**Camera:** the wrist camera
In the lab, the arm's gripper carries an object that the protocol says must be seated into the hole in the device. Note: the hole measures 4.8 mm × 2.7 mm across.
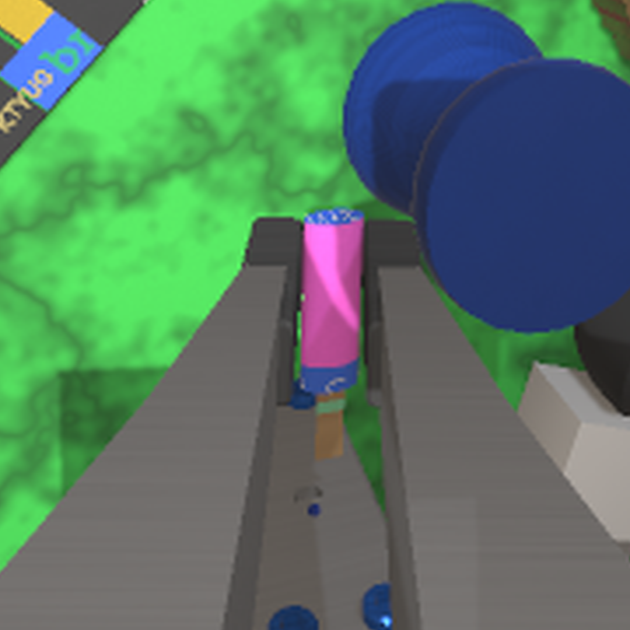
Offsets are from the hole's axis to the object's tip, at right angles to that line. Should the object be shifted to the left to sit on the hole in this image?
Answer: Yes

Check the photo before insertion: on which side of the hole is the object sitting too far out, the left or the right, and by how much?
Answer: The right, 2.9 mm

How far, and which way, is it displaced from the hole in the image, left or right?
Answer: 2.9 mm right

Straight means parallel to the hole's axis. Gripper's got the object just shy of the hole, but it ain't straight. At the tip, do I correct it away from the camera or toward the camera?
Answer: Toward
